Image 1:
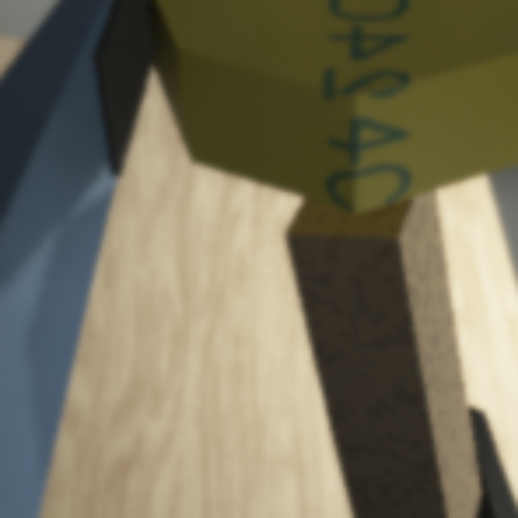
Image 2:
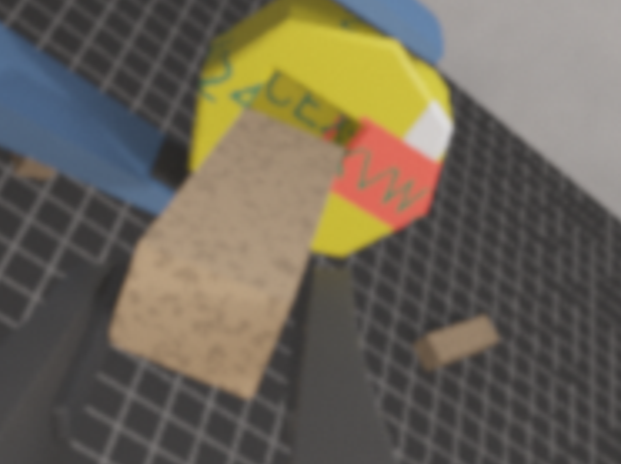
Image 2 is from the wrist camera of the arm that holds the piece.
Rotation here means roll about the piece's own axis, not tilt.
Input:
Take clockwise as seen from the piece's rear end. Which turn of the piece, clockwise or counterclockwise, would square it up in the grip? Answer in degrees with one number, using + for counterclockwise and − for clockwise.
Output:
21
